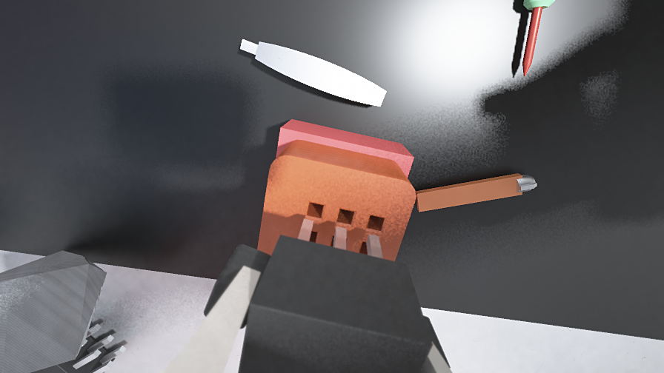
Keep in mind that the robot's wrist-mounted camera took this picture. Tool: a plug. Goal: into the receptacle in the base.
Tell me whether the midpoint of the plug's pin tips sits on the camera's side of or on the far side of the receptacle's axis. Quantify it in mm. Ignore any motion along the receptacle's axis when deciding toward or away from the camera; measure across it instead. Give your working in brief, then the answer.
Tip at (336, 245), receptacle at (341, 231)
Gap along the axis ≈ 8.1 mm
Pushed straight in, it lands at (336, 234)
Its miss has a component of 3.9 px away from the camera
Scale that way ≈ 2.26 px/mm
Offset = 3.9 / 2.26 = 1.7 mm
So: far side, 1.7 mm
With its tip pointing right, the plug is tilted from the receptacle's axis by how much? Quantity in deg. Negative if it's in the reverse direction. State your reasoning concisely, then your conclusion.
Tip at (336, 245)
30 mm back along its center line: (332, 304)
If it were straight, that would be at (334, 304)
The difference has a component of 1.9 px left
At about 3.68 px/mm, that's 1.9 / 3.68 = 0.5 mm
Its rear end leans asin(0.5 / 30) = 1° that way, so its tip points right
So: 1
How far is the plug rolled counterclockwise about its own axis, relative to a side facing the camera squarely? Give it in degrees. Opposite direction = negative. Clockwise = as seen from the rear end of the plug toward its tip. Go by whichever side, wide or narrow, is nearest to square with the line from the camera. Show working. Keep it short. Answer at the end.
Across its tip, its midline runs from (299, 237) to (372, 254)
Square to the camera, that would run from (299, 243) to (373, 248)
So it's rolled about 10° clockwise
So: -10
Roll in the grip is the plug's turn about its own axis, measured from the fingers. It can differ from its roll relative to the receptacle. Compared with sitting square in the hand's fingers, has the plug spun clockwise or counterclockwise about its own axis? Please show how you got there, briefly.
Across its tip, its midline runs from (299, 237) to (372, 254)
Square in the fingers, that would run from (302, 231) to (369, 260)
So it's rolled about 11° counterclockwise
So: counterclockwise
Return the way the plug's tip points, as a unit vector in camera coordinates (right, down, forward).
[0.05, -0.33, 0.94]
